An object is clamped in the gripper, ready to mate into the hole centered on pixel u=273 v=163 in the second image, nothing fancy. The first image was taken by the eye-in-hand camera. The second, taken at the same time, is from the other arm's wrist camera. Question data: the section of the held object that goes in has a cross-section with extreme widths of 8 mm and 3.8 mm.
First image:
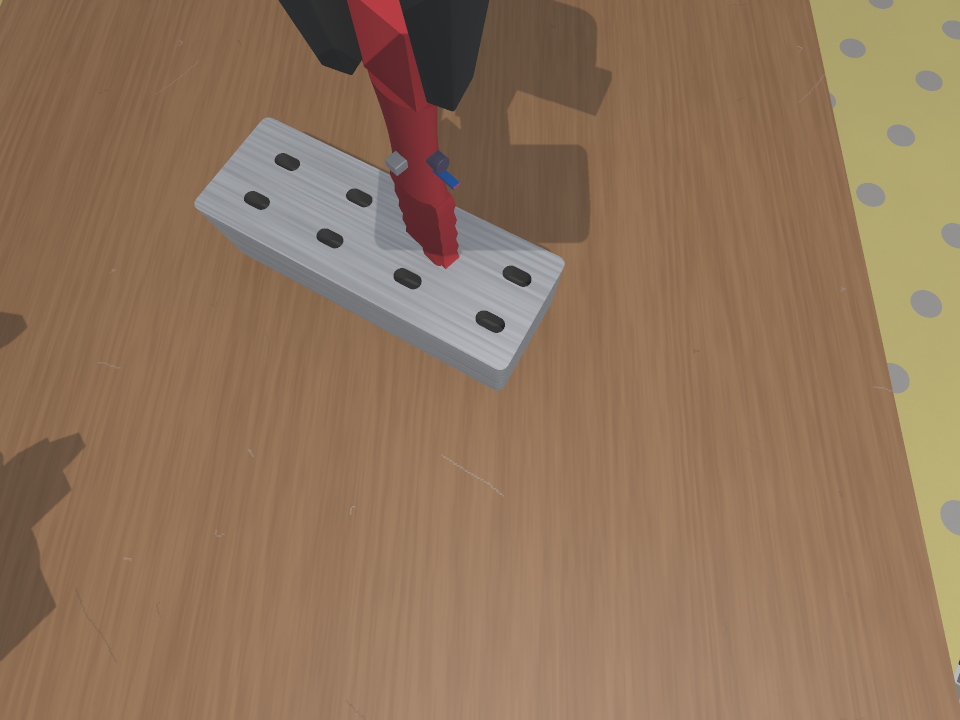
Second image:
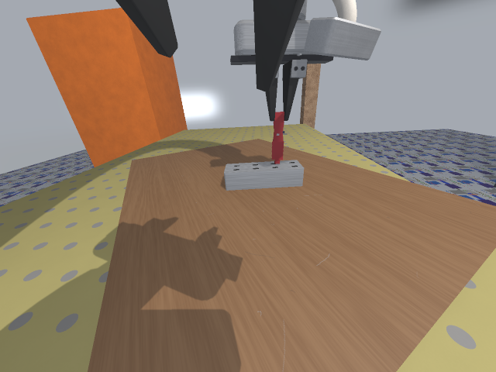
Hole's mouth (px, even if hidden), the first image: (435, 235)
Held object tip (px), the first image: (434, 256)
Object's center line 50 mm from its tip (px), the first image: (409, 120)
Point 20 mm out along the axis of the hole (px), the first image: (427, 193)
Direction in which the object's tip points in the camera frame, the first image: [0.00, 0.25, 0.97]
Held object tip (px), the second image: (277, 163)
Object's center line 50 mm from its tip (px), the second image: (278, 128)
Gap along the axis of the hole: 2.4 mm
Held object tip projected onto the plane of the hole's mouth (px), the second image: (277, 165)
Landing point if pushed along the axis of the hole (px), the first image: (435, 260)

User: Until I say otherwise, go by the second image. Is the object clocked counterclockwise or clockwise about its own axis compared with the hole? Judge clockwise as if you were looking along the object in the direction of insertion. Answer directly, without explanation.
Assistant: Clockwise

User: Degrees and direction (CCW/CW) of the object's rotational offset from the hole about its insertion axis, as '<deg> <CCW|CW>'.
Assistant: 16.3 CW

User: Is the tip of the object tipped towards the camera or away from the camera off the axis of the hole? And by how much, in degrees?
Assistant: Towards, 0.4°

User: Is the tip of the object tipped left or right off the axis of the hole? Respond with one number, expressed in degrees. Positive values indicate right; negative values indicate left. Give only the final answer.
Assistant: -1.3

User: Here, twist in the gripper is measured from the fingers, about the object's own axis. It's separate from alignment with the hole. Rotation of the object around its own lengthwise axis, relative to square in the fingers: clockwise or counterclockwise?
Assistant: Clockwise

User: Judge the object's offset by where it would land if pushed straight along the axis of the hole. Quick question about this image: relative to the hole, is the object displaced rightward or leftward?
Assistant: It's displaced rightward.

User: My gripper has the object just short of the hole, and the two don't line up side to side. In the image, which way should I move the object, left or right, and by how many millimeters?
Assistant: Left, 5.3 mm

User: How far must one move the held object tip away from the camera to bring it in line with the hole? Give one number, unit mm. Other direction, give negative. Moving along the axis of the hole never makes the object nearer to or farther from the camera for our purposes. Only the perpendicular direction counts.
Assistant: 6.4

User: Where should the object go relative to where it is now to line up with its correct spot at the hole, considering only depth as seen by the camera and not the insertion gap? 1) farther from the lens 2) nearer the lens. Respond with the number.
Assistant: 1

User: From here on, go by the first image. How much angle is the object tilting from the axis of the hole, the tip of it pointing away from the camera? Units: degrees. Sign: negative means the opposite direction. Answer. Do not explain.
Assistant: 0.7
